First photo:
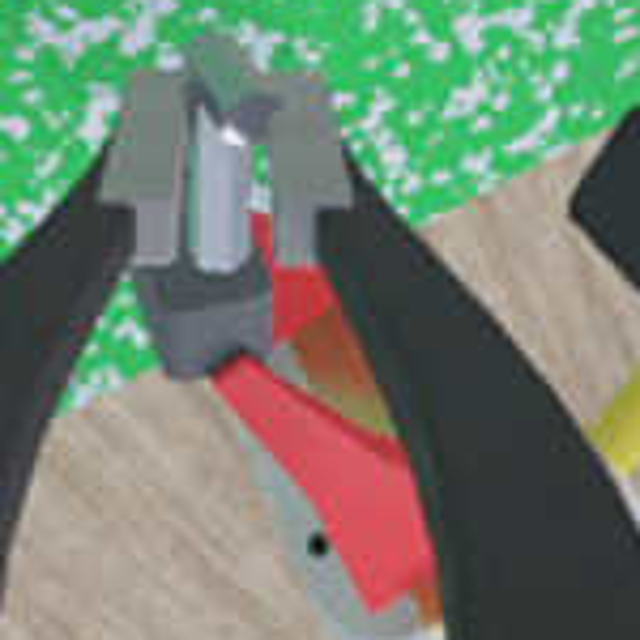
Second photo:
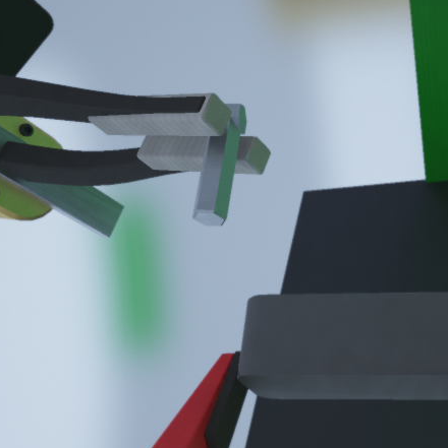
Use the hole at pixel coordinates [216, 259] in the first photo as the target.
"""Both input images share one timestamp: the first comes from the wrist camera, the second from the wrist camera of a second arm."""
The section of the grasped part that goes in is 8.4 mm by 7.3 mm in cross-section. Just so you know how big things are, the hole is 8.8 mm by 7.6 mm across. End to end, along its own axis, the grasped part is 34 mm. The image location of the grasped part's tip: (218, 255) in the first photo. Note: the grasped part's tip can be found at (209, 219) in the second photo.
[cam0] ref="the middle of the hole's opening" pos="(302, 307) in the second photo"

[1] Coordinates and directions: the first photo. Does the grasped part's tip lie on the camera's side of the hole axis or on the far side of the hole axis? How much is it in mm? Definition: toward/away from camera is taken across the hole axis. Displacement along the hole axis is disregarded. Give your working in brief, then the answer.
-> The first photo: tip at (218, 255), hole at (216, 259)
The second photo: tip at (209, 219), hole at (302, 307)
Let g be the gap along the axis, d the offset away from the first photo's camera, and s the offset to the right in the first photo
s ≈ 0.4 mm
In the first photo it looks 0.5 mm out along the axis: 0.74 g + 0.67 d = 0.5
In the second photo it looks -24.0 mm across the axis (right is positive): 0.86 d - 0.52 s = -24.0
Solving: g = 25.7 mm, d = -27.7 mm
=> 27.7 mm to the camera's side

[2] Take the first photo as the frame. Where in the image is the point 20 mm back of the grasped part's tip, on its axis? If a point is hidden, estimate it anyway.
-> (219, 137)

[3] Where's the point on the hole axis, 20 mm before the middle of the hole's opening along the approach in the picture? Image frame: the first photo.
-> (216, 163)

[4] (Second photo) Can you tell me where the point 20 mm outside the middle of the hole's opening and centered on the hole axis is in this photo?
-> (310, 222)

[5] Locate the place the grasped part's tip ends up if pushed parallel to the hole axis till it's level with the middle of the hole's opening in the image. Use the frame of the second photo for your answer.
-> (191, 322)

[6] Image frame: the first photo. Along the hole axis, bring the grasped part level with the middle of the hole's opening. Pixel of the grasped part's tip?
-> (217, 388)
